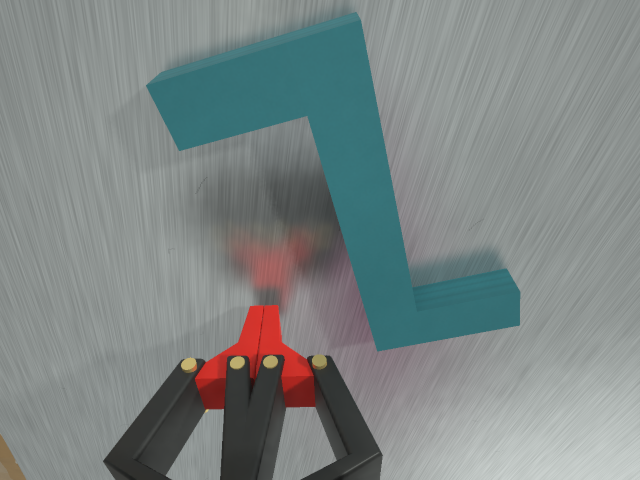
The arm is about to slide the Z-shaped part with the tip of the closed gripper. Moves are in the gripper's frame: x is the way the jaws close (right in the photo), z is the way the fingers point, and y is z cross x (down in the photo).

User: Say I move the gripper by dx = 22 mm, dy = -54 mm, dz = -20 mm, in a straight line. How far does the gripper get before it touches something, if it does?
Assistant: All the way
